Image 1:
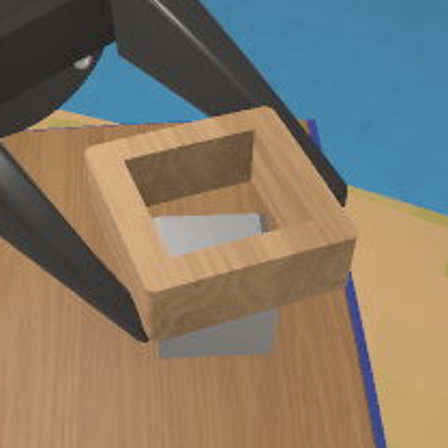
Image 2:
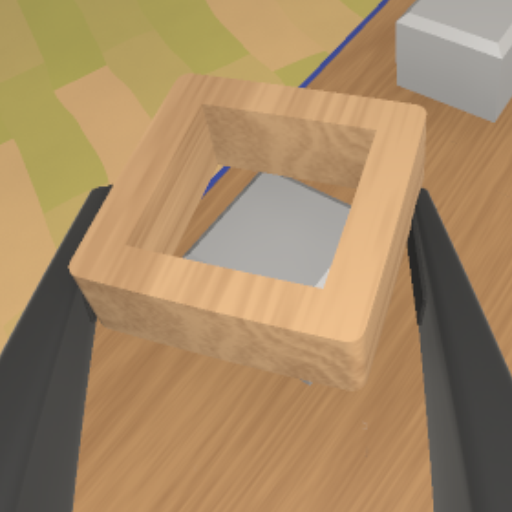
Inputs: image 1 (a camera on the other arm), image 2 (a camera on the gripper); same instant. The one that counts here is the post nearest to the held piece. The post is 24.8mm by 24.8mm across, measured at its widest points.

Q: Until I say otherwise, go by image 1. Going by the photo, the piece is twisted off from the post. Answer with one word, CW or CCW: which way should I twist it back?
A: CW
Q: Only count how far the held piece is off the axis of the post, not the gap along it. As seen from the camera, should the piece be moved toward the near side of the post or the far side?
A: near
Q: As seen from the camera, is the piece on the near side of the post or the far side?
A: far
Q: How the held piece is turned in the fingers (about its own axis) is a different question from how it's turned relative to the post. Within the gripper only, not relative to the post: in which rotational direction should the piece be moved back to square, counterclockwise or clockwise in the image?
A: Counterclockwise
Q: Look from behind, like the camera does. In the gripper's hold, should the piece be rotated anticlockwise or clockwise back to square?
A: It should be rotated anticlockwise by 18 degrees.
